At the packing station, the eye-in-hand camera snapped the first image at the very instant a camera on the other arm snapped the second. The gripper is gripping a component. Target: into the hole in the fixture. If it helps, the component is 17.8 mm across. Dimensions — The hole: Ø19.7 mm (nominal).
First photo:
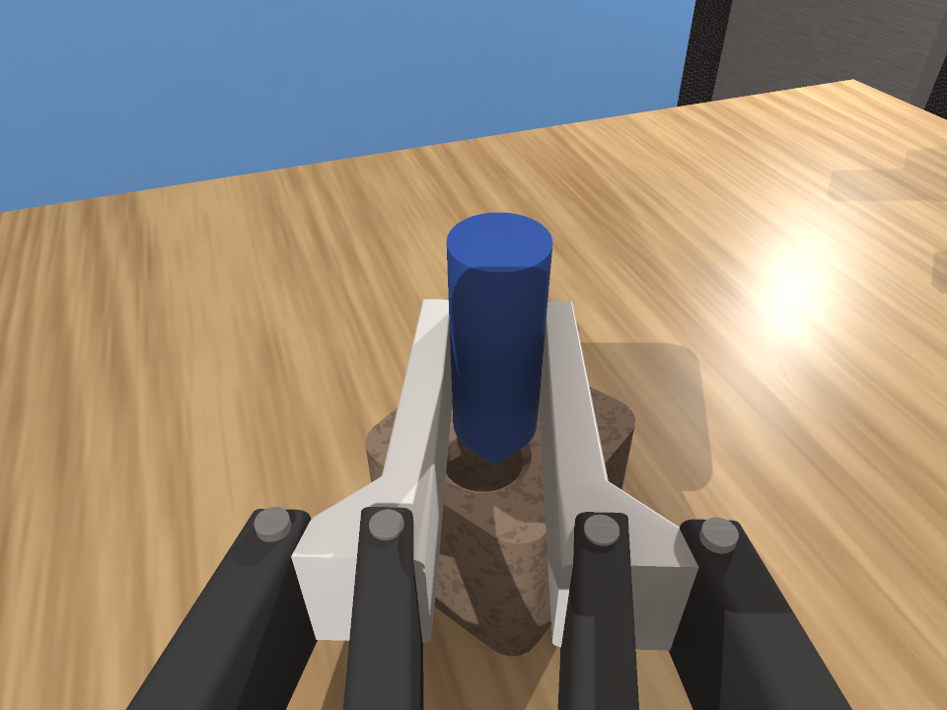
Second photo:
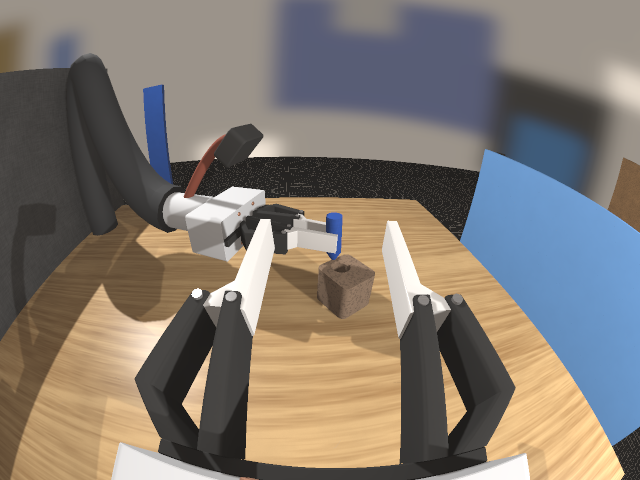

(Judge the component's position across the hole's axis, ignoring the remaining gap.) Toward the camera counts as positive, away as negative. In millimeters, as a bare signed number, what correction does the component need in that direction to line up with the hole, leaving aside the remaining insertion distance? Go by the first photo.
-9.7
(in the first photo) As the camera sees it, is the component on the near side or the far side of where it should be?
the near side
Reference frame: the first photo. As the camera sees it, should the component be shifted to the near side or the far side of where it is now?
the far side
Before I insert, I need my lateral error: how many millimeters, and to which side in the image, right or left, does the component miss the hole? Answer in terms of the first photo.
2.6 mm, right
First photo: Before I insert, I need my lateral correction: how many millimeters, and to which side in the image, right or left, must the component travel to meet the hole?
2.6 mm, left
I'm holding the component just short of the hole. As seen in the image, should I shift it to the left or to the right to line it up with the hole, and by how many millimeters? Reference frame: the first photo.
To the left, 2.6 mm
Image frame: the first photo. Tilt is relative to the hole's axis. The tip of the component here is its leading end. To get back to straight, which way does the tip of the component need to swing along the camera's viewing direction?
Toward the camera
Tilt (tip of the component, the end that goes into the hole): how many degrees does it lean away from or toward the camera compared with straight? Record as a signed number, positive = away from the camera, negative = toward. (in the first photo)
3.1°
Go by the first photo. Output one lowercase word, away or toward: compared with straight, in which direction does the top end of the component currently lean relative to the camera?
toward
